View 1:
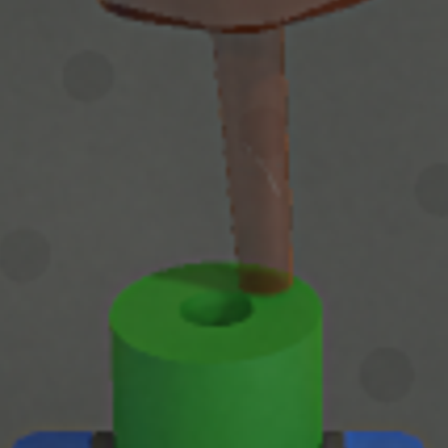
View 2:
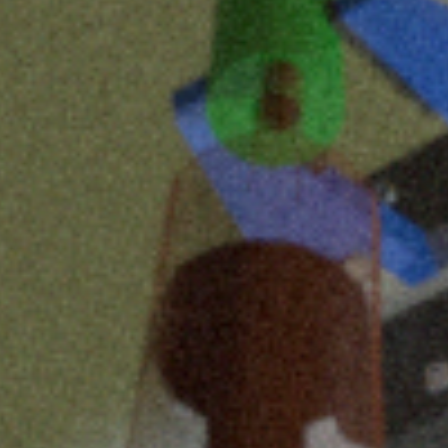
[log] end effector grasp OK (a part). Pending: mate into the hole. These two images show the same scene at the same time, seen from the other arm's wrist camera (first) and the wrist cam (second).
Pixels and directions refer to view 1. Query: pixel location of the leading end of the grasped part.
[266, 282]
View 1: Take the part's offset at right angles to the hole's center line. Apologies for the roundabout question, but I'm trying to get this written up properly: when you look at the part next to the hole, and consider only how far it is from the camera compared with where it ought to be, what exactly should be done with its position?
Move it closer to the camera
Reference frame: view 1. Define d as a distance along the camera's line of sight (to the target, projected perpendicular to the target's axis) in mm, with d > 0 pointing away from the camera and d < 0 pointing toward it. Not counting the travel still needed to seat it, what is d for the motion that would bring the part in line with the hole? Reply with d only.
-3.6
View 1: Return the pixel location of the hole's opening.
[216, 308]
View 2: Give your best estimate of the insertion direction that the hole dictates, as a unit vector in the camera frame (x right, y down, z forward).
[-0.04, -0.63, 0.78]
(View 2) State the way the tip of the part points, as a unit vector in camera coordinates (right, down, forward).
[0.00, -0.66, 0.75]
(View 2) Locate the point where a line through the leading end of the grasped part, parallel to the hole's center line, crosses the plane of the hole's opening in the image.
[283, 74]
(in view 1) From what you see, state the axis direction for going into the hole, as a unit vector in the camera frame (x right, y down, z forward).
[0.00, 0.97, 0.26]
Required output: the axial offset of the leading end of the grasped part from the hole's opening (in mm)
0.3
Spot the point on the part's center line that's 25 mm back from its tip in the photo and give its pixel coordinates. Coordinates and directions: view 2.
[272, 220]
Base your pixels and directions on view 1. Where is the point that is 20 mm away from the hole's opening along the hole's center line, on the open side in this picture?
[211, 57]
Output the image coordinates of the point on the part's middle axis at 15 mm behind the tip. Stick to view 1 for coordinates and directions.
[253, 103]
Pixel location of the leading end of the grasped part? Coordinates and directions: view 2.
[283, 75]
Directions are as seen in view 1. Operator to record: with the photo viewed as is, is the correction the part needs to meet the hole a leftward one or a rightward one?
Leftward
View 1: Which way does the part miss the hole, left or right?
right
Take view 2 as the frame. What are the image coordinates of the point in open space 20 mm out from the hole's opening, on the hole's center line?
[273, 219]
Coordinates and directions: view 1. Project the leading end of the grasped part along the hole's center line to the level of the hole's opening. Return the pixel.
[266, 285]
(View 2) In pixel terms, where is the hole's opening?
[275, 111]
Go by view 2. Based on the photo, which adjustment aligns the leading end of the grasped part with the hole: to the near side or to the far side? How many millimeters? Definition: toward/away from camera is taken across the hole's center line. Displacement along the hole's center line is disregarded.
5.2 mm to the far side
